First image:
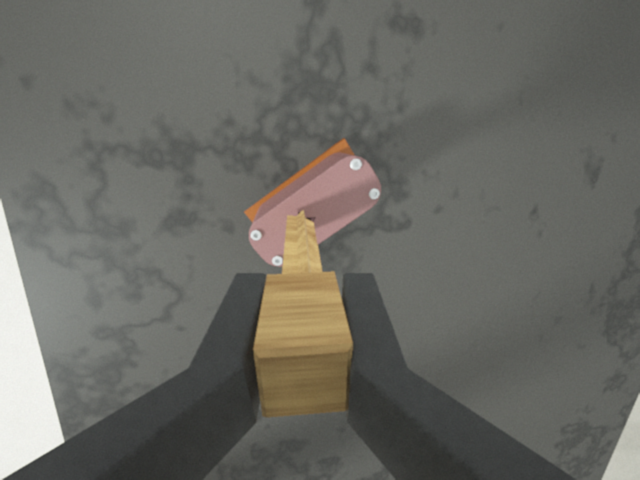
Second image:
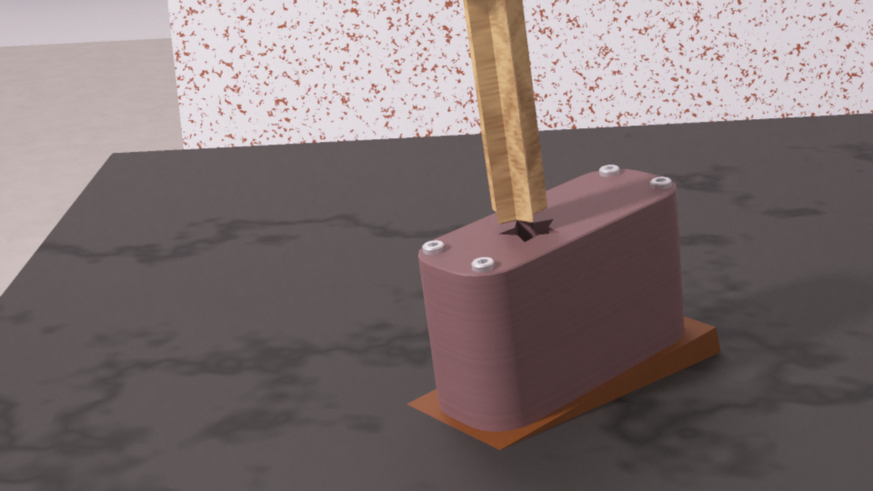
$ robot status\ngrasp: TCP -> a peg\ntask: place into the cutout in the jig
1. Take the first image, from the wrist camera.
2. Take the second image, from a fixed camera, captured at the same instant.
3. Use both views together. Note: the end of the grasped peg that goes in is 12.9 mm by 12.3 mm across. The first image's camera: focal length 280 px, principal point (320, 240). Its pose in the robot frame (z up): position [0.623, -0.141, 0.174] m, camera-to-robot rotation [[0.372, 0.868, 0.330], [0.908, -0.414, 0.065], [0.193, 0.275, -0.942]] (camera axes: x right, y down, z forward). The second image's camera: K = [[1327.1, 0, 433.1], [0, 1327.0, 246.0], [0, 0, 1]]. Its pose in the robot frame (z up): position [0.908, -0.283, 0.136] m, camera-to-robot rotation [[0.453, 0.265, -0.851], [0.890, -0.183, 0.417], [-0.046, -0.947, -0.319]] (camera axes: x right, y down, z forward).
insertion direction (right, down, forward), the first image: [-0.11, -0.33, 0.94]
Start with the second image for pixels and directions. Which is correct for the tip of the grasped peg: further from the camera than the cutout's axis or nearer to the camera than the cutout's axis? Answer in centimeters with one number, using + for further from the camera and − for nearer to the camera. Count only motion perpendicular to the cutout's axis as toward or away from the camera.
0.22
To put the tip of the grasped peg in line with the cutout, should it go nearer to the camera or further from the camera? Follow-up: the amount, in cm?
0.22 cm nearer
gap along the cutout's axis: 0.30 cm
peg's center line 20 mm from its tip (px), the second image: (508, 134)
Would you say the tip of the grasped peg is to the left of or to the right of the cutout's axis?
left
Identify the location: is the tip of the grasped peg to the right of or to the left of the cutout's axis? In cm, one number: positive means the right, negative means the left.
-0.23
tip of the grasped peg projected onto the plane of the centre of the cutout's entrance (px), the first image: (299, 220)
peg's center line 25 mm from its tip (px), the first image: (300, 244)
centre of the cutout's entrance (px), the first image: (303, 225)
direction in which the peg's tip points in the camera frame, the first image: [-0.08, -0.40, 0.92]
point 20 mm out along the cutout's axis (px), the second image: (522, 146)
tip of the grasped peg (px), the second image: (519, 214)
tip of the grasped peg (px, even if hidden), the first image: (299, 222)
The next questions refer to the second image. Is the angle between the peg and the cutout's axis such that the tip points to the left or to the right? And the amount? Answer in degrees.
1.3° right
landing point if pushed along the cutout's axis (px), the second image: (520, 226)
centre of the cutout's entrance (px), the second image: (530, 229)
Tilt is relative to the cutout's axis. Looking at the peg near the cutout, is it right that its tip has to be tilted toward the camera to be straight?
Yes
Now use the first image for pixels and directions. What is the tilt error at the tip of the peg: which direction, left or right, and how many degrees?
Right, 2.3°
